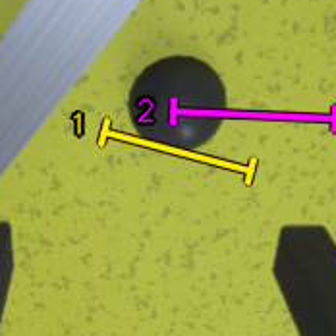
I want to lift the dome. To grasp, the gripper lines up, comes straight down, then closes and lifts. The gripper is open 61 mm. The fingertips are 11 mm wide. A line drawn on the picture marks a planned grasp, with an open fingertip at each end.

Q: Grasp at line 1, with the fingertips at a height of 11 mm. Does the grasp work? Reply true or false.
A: false
